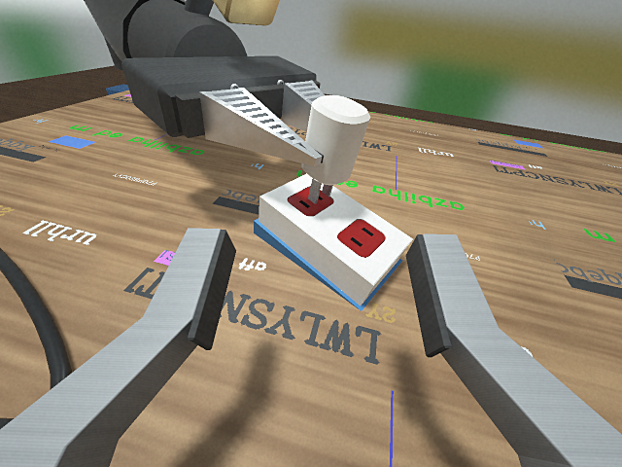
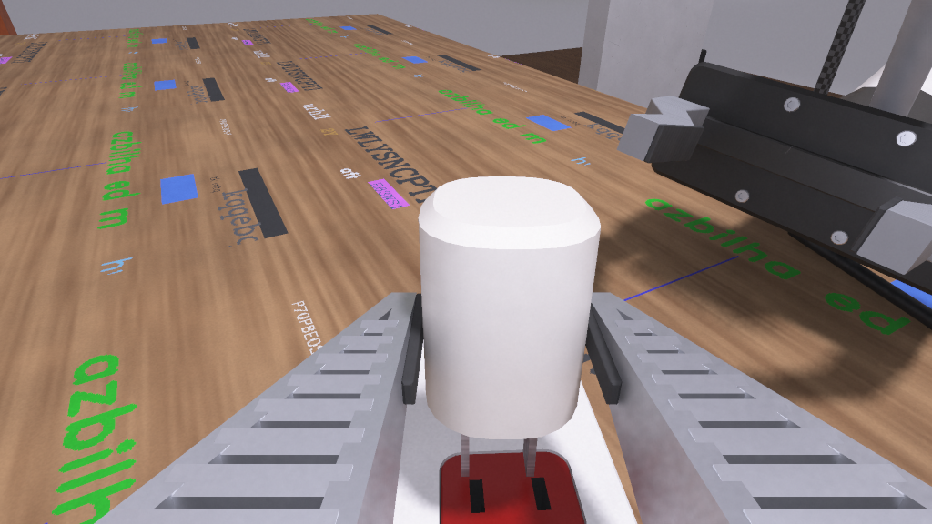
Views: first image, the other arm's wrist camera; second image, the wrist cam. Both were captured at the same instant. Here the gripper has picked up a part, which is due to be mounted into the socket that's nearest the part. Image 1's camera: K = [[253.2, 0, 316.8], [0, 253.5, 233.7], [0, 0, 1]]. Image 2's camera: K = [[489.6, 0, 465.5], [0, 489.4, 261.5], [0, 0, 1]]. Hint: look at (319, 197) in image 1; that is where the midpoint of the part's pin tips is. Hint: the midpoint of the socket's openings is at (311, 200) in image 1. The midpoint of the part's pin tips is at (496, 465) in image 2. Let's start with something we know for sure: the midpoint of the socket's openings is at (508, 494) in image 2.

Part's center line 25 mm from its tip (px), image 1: (327, 163)
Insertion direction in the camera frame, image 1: [-0.20, 0.68, 0.71]
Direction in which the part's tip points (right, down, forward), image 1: [-0.19, 0.68, 0.71]
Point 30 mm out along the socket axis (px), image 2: (516, 373)
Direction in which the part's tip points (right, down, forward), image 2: [0.00, 0.90, 0.44]
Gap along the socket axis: 3.7 mm
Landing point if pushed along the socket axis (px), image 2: (496, 478)
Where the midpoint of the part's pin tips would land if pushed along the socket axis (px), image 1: (317, 202)
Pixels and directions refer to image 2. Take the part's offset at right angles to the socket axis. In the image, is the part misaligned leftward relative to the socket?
Yes
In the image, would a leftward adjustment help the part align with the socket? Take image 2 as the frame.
No
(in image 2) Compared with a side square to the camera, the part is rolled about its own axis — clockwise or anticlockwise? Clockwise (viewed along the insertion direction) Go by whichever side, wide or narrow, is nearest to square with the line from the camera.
Anticlockwise
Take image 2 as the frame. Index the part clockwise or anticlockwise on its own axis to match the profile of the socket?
Anticlockwise
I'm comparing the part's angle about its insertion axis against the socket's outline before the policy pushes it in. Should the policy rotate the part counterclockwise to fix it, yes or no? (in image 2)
Yes.
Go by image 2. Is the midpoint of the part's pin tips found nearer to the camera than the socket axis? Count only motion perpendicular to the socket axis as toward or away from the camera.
No
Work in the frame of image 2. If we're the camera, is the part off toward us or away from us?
away from us
